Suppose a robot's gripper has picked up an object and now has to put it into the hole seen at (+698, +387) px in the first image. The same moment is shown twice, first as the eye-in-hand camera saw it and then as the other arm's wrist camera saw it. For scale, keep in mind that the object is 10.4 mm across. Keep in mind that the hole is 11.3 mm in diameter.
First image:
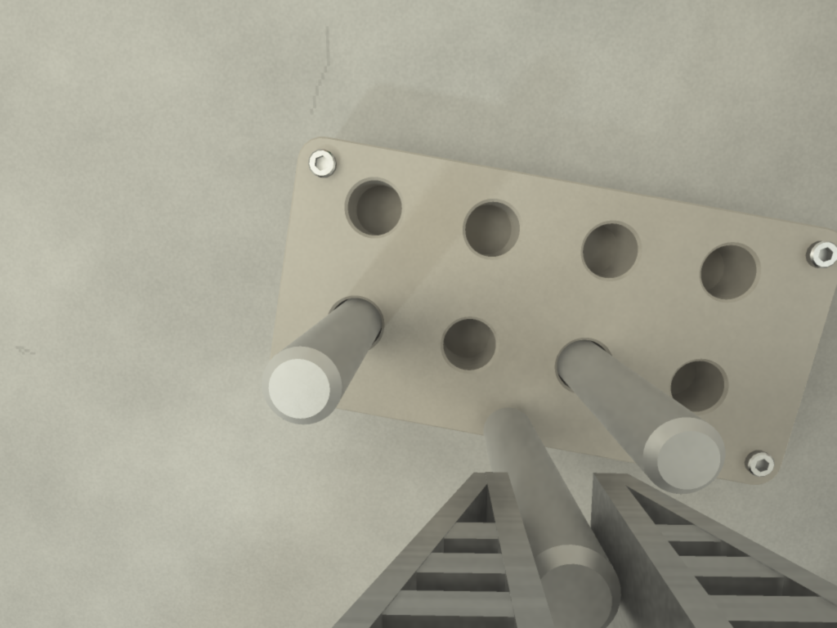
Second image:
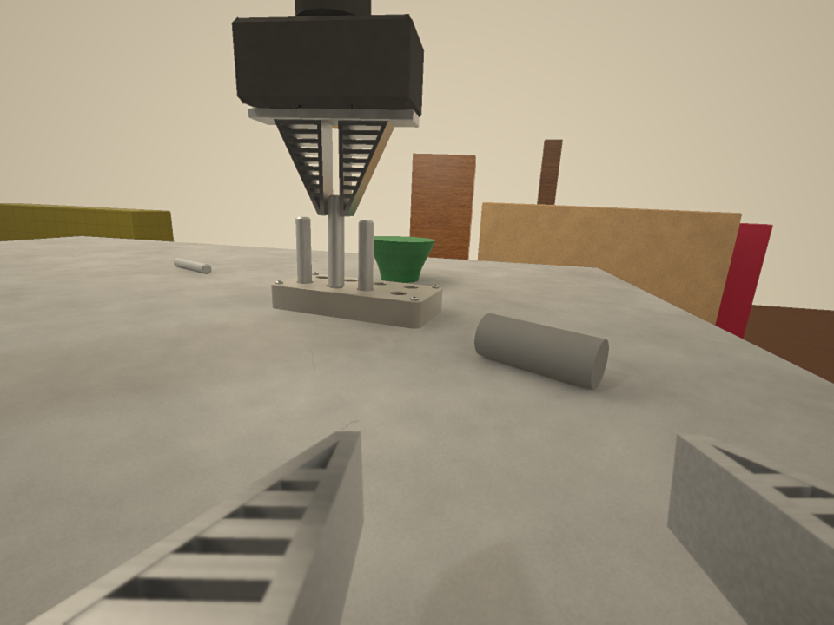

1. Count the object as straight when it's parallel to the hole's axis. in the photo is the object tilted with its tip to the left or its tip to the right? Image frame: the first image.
right

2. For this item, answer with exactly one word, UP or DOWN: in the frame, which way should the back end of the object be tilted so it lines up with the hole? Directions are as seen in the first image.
DOWN

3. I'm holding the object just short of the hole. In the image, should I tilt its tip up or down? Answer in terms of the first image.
Up

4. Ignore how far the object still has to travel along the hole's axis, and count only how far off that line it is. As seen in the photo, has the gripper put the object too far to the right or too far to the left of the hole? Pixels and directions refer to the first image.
It has put it too far to the left.

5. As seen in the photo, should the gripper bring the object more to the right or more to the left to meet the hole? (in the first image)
It should bring it more to the right.

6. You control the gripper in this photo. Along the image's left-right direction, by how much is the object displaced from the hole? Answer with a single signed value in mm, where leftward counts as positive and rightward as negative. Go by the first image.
+41 mm

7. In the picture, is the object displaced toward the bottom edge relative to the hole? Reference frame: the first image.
Yes

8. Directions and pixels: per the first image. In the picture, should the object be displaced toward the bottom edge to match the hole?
No

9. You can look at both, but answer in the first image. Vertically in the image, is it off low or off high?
Low
